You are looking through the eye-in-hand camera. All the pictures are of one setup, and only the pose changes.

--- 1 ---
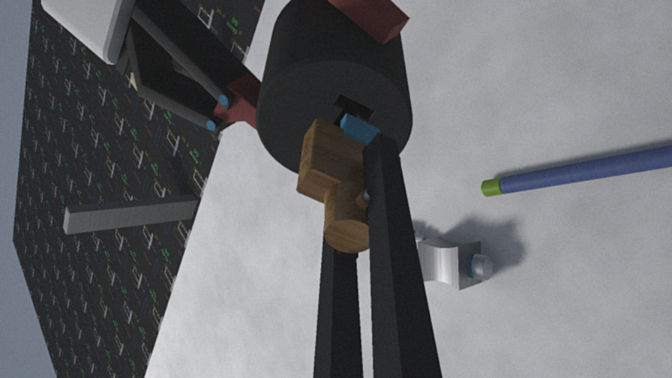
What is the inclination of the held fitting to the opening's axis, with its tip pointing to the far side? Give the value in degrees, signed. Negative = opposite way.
+2
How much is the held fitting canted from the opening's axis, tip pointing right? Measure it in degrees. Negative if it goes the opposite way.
+2
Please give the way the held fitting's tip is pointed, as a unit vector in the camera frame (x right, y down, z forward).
[0.04, -0.67, 0.74]

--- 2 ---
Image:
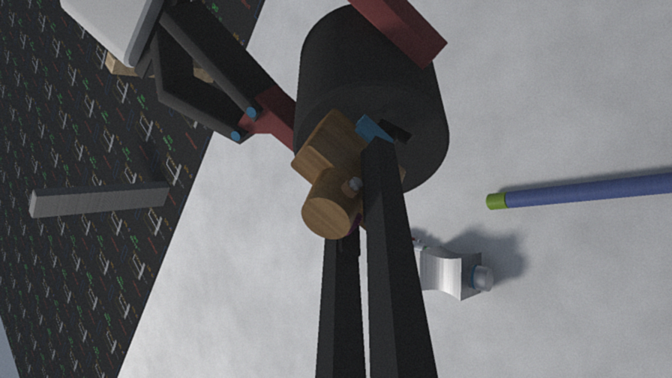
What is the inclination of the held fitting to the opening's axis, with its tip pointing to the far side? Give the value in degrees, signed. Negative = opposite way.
+13
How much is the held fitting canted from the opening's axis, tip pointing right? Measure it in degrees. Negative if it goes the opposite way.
+15
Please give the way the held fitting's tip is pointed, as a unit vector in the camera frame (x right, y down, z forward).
[0.29, -0.54, 0.79]

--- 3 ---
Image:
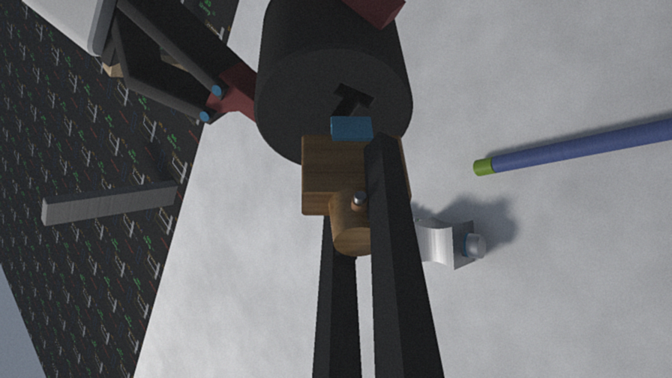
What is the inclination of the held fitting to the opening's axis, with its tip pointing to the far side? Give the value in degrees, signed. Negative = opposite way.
0
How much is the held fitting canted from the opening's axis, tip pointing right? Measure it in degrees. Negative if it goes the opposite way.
0
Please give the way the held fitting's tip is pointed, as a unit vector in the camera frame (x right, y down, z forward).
[-0.04, -0.73, 0.69]
